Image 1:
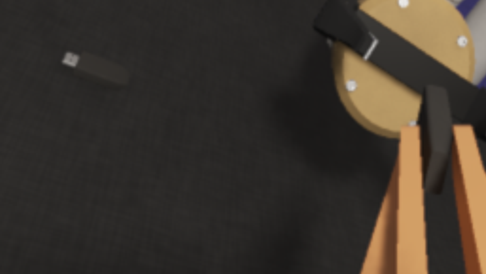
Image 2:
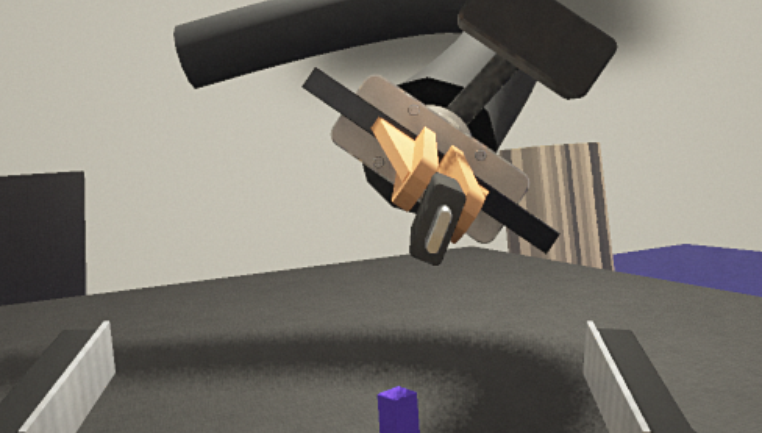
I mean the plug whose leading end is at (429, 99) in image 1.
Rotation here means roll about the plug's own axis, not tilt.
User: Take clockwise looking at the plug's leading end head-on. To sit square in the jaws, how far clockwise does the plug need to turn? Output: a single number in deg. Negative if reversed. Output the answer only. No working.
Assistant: 12
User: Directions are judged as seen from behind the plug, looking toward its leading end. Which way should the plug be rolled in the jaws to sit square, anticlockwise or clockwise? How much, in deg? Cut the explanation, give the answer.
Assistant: Anticlockwise, 12°
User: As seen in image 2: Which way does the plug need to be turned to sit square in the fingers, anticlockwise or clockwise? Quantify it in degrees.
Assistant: Clockwise, 12°
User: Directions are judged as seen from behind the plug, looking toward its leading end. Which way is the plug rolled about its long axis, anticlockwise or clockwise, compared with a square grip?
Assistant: Clockwise
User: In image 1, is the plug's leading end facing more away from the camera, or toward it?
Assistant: Away
